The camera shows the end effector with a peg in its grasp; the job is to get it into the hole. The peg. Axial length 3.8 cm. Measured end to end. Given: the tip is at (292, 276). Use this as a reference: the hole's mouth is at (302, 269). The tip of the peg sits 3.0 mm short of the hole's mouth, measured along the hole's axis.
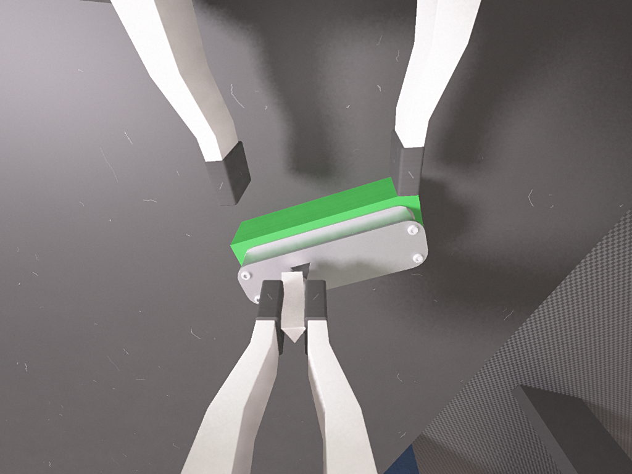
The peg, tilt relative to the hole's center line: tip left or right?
Left
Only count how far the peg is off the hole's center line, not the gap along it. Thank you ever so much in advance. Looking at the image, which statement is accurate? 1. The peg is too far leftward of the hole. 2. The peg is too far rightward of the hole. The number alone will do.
1
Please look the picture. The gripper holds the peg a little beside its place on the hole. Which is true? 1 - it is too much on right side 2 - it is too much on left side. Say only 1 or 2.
2
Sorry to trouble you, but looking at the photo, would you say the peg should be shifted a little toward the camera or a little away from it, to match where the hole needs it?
toward
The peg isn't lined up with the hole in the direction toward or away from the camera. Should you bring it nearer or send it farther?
Nearer
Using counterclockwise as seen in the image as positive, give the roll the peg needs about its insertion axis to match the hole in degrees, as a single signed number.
18.3
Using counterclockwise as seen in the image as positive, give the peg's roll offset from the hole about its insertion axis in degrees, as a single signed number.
-18.3
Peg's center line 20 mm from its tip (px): (293, 303)
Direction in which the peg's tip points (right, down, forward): [-0.09, -0.49, 0.87]
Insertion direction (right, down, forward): [0.00, -0.49, 0.87]
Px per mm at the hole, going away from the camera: 1.6
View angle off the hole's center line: 36.0°
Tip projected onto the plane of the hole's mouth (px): (292, 272)
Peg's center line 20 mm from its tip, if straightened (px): (289, 303)
